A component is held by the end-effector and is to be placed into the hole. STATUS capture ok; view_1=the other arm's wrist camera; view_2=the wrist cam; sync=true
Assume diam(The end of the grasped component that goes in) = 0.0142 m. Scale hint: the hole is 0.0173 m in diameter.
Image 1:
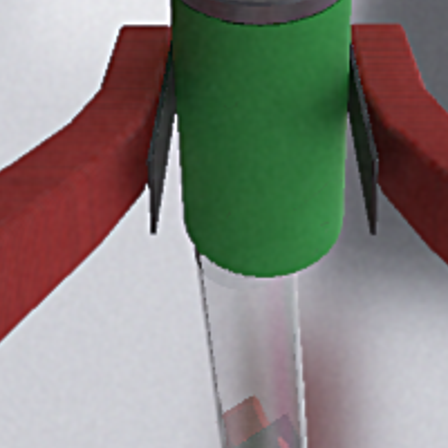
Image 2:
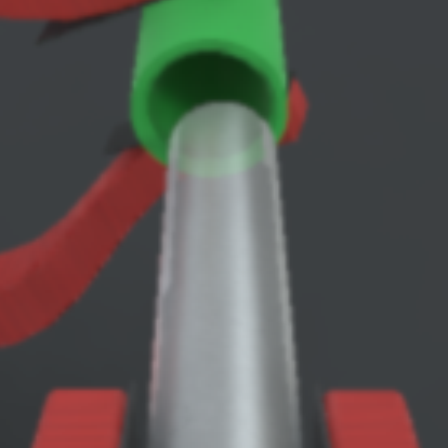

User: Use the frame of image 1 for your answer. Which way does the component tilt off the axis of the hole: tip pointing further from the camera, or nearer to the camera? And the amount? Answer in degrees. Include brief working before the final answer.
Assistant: Tip at (243, 240)
30 mm back along its center line: (256, 375)
If it were straight, that would be at (247, 380)
The difference has a component of 4.4 px further from the camera
At about 6.2 px/mm, that's 4.4 / 6.2 = 0.7 mm
Its tail end leans asin(0.7 / 30) = 1° that way, so its tip points nearer to the camera
Final answer: nearer, 1°
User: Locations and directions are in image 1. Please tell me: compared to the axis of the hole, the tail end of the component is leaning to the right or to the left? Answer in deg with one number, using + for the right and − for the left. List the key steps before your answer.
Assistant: Tip at (243, 240)
30 mm back along its center line: (256, 375)
If it were straight, that would be at (247, 380)
The difference has a component of 9.7 px to the right
At about 6.47 px/mm, that's 9.7 / 6.47 = 1.5 mm
Its tail end leans asin(1.5 / 30) = 3° that way, so its tip points to the left
Final answer: 3
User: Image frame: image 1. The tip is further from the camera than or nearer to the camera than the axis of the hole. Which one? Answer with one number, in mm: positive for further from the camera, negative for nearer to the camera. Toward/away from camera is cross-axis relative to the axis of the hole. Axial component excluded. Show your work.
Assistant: Image 1: tip at (243, 240), hole at (262, 209)
Image 2: tip at (222, 147), hole at (209, 110)
Let g be the gap along the axis, d the offset away from image 1's camera, and s the offset to the right in image 1
s ≈ -2.7 mm
In image 1 it looks 4.0 mm out along the axis: 0.68 g - 0.73 d - 0.01 s = 4.0
In image 2 it looks 1.9 mm across the axis (right is positive): 0.91 d - 0.42 s = 1.9
Solving: g = 6.7 mm, d = 0.8 mm
Final answer: 0.8
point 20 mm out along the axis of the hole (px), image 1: (263, 310)
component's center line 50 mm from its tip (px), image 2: (223, 365)
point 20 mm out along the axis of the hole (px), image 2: (208, 183)
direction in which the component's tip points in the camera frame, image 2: [0.04, -0.41, 0.91]
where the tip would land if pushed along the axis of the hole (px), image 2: (222, 123)
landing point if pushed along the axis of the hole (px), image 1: (242, 204)
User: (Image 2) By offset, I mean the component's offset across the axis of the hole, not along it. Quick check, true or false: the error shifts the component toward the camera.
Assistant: False
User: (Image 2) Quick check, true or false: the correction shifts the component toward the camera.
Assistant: True
